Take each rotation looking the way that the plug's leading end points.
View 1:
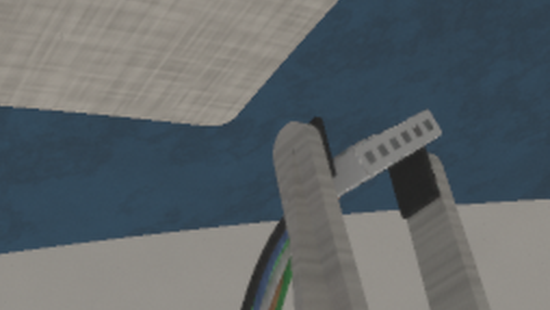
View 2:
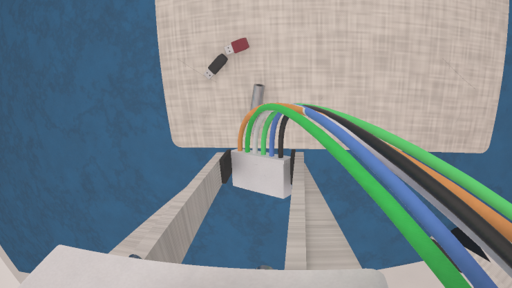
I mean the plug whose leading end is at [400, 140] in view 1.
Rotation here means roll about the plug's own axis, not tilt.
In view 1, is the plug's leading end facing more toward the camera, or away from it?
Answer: Toward
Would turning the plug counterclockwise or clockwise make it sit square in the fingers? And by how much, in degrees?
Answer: Counterclockwise, 30°
